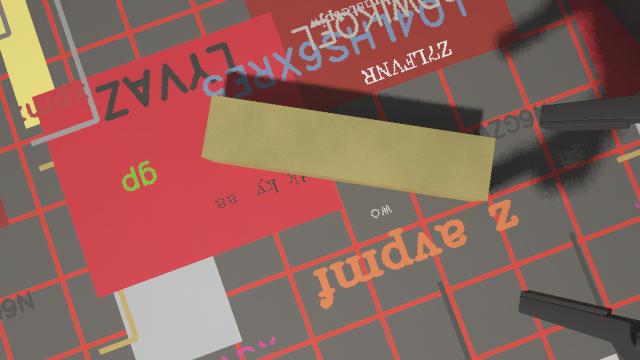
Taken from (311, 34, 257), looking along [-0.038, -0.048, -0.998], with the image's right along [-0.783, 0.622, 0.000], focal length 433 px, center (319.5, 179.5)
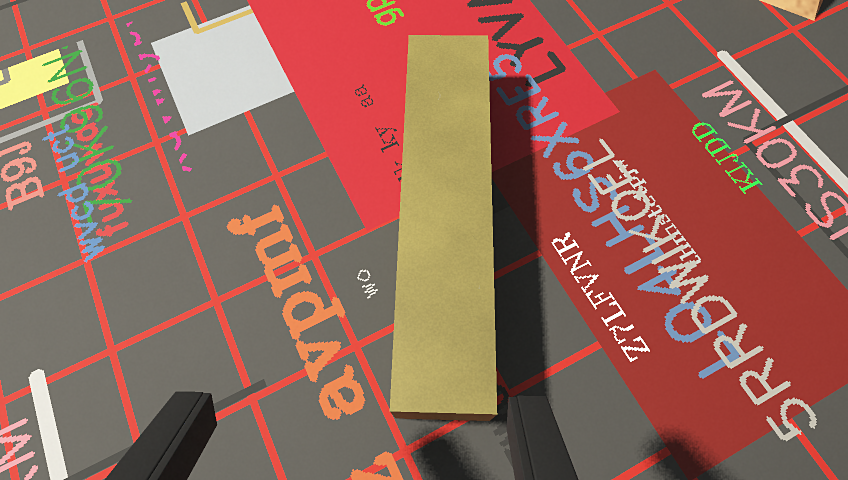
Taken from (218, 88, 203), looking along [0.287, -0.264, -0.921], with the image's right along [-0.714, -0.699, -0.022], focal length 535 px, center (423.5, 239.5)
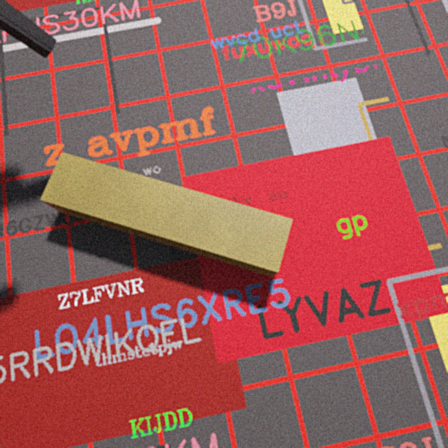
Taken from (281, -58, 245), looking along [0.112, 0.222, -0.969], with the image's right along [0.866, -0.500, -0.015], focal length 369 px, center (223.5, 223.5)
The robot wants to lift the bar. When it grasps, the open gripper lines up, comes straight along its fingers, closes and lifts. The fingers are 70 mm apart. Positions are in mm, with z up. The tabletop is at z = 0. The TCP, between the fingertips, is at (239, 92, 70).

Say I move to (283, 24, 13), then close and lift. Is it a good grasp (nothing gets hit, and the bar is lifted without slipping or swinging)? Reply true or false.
true

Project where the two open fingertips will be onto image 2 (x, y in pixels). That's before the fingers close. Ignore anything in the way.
(341, 214) and (519, 215)
